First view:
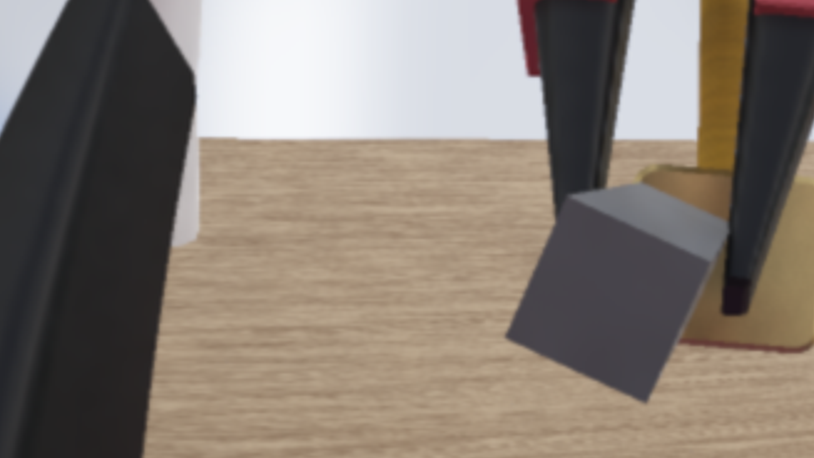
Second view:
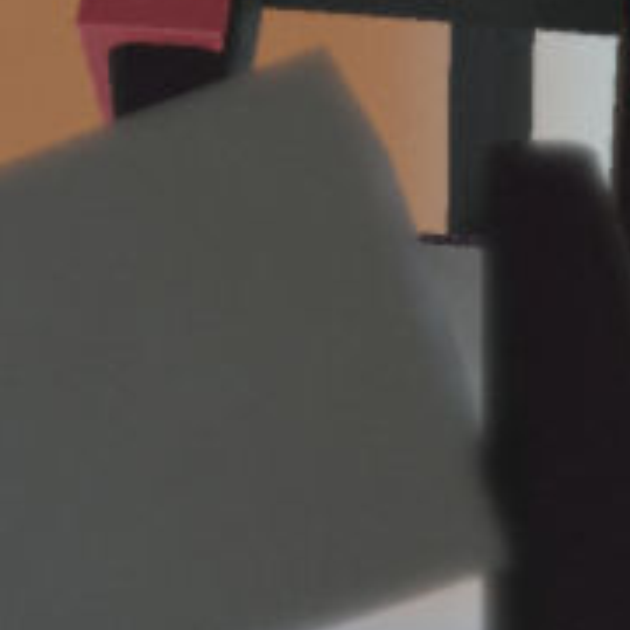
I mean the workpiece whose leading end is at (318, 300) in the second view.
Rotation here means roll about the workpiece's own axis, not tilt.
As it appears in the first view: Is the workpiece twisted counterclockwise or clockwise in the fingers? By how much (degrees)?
clockwise, 19 degrees
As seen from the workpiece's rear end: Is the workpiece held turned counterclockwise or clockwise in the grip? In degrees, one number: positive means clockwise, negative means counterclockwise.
-19
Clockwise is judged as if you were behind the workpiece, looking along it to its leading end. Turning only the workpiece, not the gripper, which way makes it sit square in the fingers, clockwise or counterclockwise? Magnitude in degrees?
clockwise, 19 degrees
